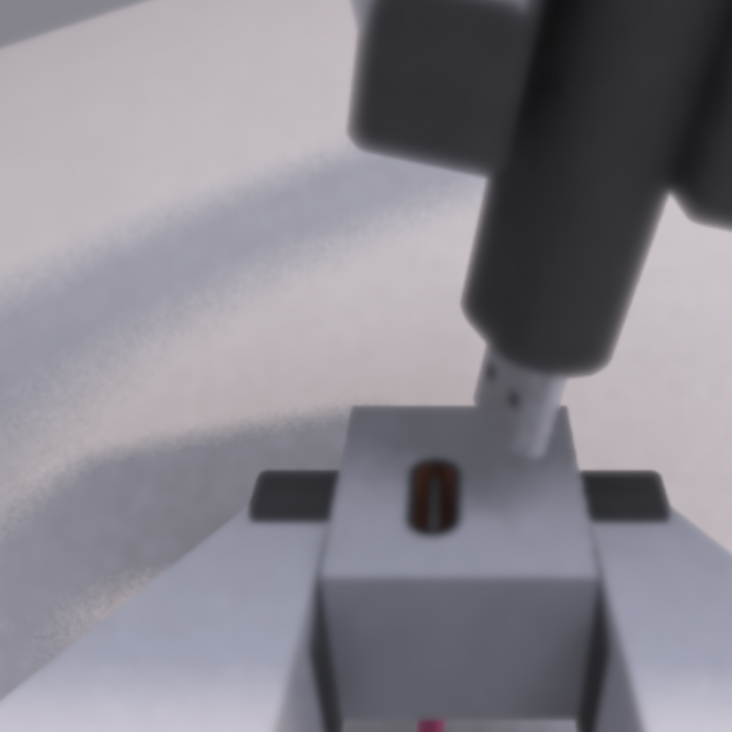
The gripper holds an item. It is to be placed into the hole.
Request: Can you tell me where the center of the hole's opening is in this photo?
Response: (434,495)
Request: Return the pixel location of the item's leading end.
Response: (506,426)
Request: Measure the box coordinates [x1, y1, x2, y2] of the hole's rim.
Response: [413, 463, 454, 532]
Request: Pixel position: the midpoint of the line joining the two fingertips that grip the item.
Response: (578,163)
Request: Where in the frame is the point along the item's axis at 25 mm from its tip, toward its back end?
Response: (620,17)
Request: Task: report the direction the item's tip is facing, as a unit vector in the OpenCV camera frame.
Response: [-0.20, 0.76, 0.61]
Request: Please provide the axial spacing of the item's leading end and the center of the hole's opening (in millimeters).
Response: 7.3 mm
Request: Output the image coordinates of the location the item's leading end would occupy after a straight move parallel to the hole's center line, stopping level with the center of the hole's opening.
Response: (503,508)
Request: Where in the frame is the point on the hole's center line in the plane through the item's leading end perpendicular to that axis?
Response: (432,415)
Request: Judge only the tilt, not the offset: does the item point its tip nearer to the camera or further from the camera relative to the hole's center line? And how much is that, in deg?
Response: Nearer, 2°
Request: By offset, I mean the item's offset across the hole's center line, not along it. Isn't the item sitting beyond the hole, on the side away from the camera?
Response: No
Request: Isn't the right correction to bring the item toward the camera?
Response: No
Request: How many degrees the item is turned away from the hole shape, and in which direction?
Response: 23° counterclockwise
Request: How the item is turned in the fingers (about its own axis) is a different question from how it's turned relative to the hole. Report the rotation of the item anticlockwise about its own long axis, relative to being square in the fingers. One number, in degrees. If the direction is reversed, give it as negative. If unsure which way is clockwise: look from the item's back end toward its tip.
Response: 23
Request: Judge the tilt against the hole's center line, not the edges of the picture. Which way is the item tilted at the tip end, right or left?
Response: Left
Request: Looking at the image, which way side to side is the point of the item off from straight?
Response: Left
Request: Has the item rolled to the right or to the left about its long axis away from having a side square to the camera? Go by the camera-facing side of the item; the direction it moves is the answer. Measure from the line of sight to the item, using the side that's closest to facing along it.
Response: Right
